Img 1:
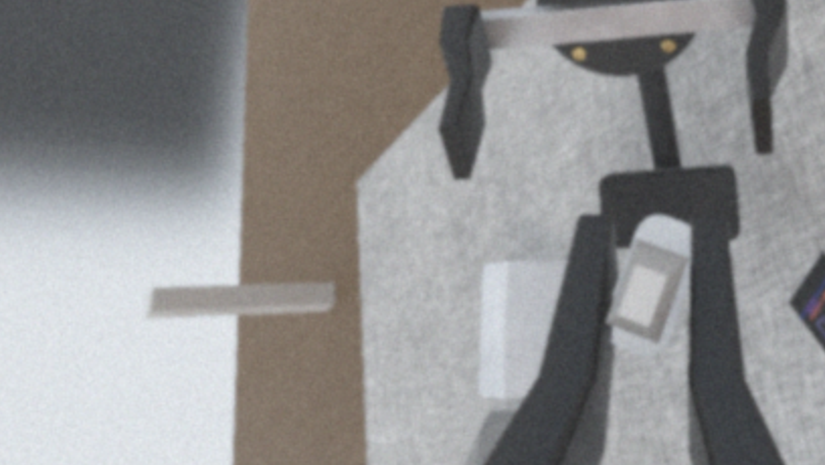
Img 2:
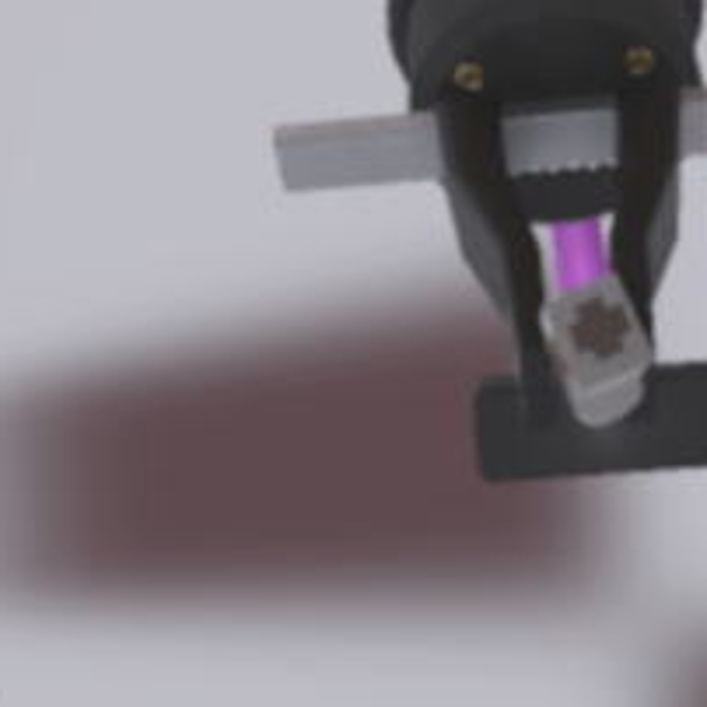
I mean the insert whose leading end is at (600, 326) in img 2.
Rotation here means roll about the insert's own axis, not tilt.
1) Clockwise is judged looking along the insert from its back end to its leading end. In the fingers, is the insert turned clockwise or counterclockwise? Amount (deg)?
19° clockwise

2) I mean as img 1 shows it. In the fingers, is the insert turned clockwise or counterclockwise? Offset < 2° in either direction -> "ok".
clockwise

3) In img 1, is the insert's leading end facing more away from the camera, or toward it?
away
